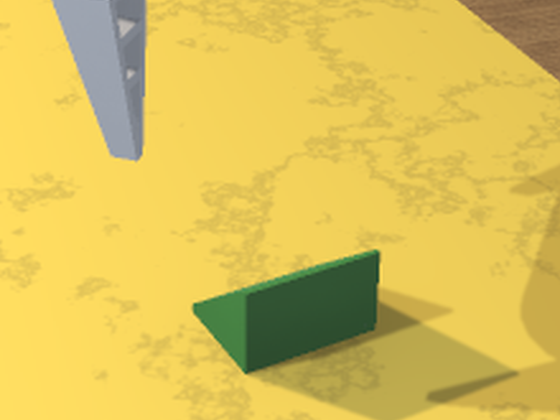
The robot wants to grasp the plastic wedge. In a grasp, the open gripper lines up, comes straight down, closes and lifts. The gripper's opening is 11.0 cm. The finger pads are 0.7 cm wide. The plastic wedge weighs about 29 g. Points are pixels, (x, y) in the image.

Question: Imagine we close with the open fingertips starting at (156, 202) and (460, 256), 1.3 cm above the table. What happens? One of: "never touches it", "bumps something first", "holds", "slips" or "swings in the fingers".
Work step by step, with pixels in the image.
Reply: Way in: clear.
Between the pads: nothing. They close 1.2 cm to the side of it.
Answer: never touches it
